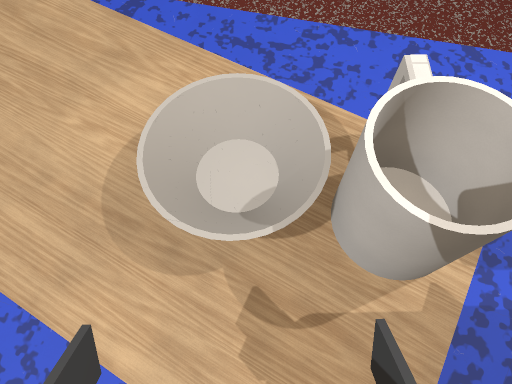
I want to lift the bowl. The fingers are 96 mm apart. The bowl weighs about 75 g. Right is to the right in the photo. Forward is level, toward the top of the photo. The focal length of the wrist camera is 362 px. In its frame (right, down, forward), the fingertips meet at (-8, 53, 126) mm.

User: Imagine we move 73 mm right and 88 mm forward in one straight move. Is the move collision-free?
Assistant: No.

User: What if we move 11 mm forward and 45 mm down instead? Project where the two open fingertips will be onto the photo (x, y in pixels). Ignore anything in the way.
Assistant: (141, 325) and (343, 321)

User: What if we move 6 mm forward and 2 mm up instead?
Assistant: (97, 329) and (371, 324)
